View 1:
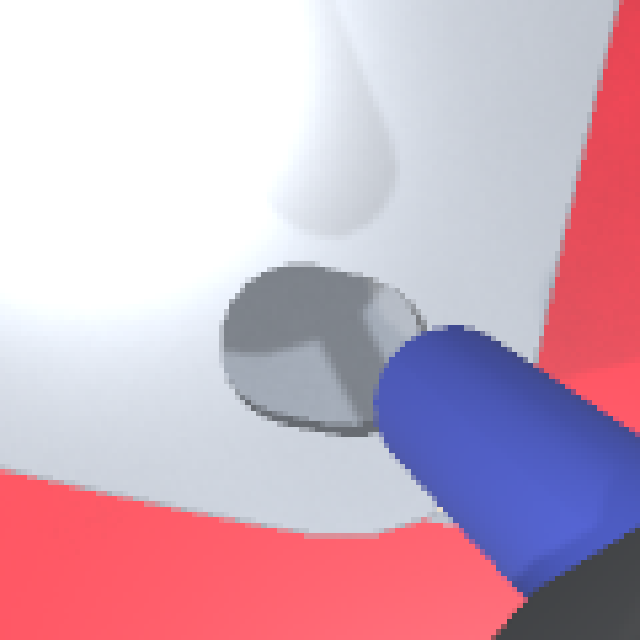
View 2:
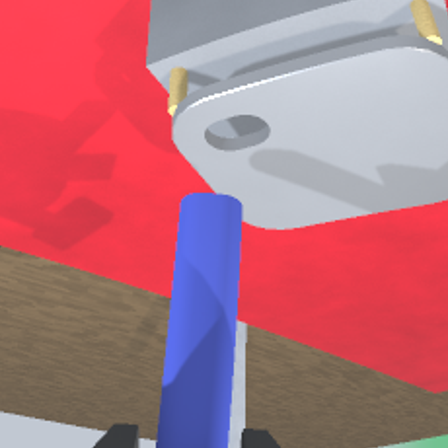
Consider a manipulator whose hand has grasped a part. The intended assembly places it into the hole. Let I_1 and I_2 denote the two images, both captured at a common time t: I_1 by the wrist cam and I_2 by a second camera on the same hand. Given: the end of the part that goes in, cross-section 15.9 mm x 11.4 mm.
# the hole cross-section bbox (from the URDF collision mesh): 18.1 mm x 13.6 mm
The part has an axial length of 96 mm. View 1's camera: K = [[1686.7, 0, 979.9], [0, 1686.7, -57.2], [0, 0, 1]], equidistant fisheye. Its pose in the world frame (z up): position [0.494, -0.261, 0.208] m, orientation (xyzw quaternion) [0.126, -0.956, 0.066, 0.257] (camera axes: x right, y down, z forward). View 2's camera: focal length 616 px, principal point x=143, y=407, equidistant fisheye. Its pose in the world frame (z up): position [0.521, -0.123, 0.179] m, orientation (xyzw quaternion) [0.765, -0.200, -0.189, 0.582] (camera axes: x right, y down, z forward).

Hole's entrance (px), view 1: x=327, y=351
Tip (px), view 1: x=475, y=423
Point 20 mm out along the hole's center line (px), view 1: x=368, y=398
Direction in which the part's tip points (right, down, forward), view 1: [-0.54, 0.02, 0.84]
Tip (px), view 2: x=211, y=205
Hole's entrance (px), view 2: x=237, y=133
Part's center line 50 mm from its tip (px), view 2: x=196, y=392
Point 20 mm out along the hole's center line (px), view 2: x=238, y=192
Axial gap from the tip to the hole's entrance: 22 mm
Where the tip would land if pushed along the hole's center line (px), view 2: x=211, y=140
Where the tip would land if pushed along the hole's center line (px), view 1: x=414, y=370
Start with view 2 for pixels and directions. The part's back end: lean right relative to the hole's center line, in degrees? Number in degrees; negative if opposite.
-3
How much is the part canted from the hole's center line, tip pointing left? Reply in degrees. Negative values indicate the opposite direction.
-3
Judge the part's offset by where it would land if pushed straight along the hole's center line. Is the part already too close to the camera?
No
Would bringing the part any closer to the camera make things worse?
No
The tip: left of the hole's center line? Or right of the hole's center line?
Left
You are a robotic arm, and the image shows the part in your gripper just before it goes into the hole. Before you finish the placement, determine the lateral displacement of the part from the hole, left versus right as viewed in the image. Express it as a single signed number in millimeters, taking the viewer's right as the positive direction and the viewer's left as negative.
-7 mm
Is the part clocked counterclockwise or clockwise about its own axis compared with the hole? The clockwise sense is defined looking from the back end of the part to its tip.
Clockwise
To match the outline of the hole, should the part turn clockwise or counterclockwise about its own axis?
Counterclockwise
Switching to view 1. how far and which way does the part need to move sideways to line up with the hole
7 mm left
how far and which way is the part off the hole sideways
7 mm right
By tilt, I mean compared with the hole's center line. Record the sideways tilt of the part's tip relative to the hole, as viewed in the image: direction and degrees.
Left, 2°
